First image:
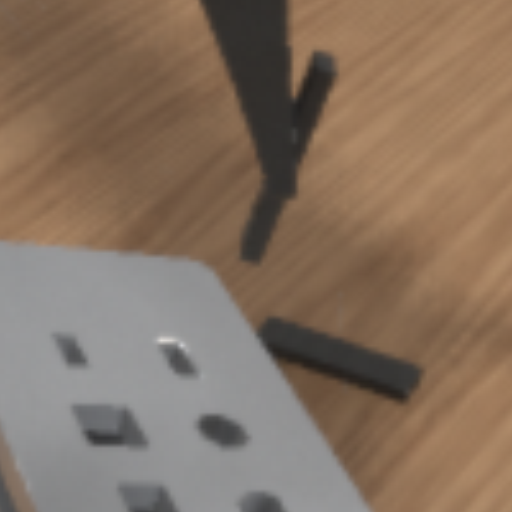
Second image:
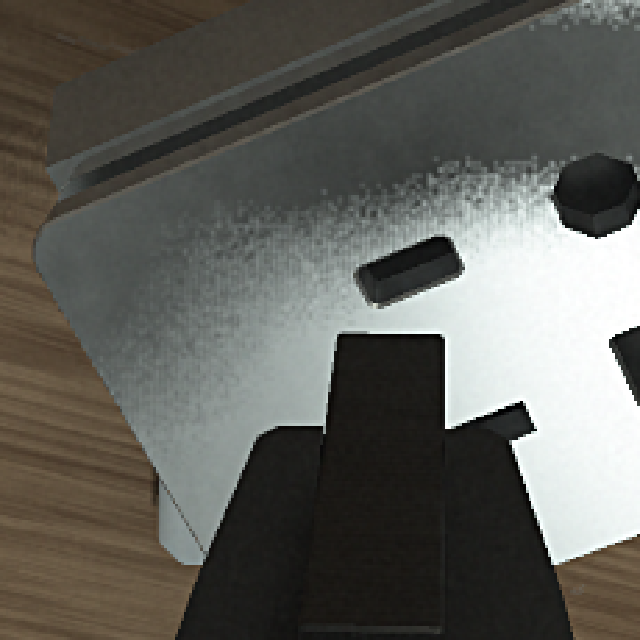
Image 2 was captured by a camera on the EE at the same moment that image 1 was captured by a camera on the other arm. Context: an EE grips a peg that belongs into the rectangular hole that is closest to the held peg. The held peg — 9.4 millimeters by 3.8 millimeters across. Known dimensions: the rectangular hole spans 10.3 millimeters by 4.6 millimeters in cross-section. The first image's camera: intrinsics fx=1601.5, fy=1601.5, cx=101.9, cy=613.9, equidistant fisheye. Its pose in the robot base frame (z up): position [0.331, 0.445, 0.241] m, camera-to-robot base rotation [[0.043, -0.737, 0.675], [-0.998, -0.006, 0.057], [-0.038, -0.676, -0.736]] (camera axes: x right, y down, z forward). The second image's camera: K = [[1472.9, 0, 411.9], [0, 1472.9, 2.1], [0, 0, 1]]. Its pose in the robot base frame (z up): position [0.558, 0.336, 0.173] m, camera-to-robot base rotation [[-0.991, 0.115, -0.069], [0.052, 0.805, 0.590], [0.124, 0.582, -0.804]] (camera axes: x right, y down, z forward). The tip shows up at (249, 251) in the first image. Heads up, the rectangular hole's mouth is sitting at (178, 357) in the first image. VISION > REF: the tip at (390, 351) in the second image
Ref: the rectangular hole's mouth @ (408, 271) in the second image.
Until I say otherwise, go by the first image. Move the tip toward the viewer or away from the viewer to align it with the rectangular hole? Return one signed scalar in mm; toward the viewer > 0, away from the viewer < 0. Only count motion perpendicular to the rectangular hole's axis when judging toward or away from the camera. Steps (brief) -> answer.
The first image: tip at (249, 251), rectangular hole at (178, 357)
The second image: tip at (390, 351), rectangular hole at (408, 271)
Let g be the gap along the axis, d the offset away from the first image's camera, and s the offset to the right in the first image
s ≈ 4.6 mm
In the first image it looks 21.2 mm out along the axis: 0.87 g + 0.49 d = 21.2
In the second image it looks -1.2 mm across the axis (right is positive): -1.0 d + 0.1 s = -1.2
Solving: g = 23.4 mm, d = 1.7 mm
Answer: 1.7
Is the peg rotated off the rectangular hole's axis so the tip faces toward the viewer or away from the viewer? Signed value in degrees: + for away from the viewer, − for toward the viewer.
0
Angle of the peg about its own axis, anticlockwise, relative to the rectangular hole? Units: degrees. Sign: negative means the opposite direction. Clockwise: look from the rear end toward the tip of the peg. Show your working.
Across its tip, its midline runs from (239, 247) to (260, 254)
Matched to the rectangular hole, that would run from (240, 249) to (259, 252)
So it's rolled about 25° clockwise
Answer: -25
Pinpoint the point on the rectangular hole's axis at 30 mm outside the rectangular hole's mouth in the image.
(235, 211)
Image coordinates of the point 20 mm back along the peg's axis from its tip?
(290, 148)
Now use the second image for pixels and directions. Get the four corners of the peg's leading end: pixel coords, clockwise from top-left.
(336, 331), (445, 332), (444, 370), (336, 369)
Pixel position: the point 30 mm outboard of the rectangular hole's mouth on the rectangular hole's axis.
(400, 443)
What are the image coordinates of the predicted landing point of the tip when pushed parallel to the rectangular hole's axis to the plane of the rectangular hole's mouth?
(398, 229)
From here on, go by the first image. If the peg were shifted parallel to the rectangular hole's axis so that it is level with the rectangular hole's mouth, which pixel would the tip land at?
(204, 362)
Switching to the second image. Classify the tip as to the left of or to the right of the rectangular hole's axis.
Left
